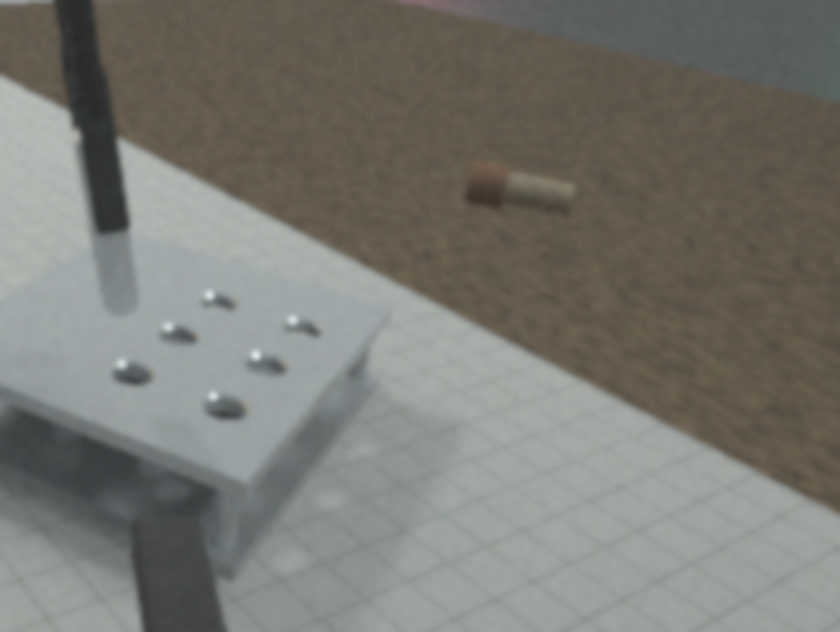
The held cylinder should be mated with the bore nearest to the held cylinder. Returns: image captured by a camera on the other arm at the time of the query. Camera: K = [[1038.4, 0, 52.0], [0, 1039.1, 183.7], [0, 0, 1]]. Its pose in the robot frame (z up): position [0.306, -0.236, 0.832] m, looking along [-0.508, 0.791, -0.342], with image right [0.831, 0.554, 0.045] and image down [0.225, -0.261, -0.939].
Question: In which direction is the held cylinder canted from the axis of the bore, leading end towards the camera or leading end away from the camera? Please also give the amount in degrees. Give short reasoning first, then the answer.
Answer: If it were straight, the held cylinder would be seen about 64° from end-on
It's seen about 40° from end-on
Its rear end leans 64 - 40 = 24° towards the camera, so its leading end points away from the camera
Answer: Away, 24°

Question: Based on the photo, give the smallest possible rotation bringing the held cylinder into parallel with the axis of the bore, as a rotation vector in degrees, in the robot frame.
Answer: [-25, -3, 0]

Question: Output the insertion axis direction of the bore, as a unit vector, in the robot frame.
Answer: [0.00, 0.00, -1.00]

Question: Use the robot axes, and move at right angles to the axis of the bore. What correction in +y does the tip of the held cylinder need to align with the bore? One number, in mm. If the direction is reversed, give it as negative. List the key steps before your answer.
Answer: Move right ≈ 4.0 mm, along [0.89, 0.46, 0.00]
Move away from the camera ≈ 2.7 mm, along [-0.46, 0.89, 0.00]
y: 4.0 × 0.46 + 2.7 × 0.89 = 4.2 mm
Answer: 4.2

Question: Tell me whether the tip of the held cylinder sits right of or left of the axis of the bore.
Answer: Left

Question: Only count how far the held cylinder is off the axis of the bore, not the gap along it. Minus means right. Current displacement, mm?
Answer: 4.0 mm

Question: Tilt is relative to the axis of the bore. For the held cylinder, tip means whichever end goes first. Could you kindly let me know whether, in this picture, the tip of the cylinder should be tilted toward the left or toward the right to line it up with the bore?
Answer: The tip should be tilted toward the left.

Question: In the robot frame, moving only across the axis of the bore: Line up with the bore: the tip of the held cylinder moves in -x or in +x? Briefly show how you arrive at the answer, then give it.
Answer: Move right ≈ 4.0 mm, along [0.89, 0.46, 0.00]
Move away from the camera ≈ 2.7 mm, along [-0.46, 0.89, 0.00]
x: 4.0 × 0.89 + 2.7 × -0.46 = 2.3 mm
Answer: +x
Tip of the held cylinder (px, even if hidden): [121, 303]
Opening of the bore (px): [132, 373]
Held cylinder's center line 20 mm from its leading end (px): [111, 246]
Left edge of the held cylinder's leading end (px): [104, 303]
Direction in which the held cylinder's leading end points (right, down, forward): [0.15, 0.72, 0.68]
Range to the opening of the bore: 26.2 cm
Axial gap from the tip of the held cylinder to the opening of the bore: 20.2 mm
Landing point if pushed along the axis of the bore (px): [115, 377]
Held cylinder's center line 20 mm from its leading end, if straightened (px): [126, 225]
